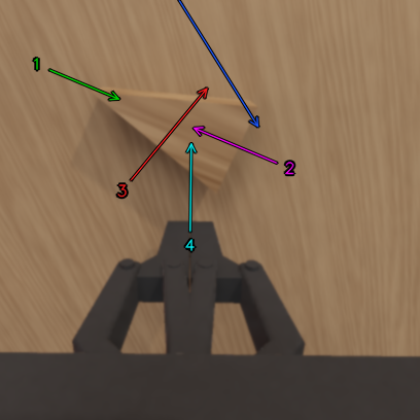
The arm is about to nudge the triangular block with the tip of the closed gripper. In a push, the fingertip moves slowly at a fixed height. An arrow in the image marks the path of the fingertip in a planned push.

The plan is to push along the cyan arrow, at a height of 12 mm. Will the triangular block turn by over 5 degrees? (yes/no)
yes
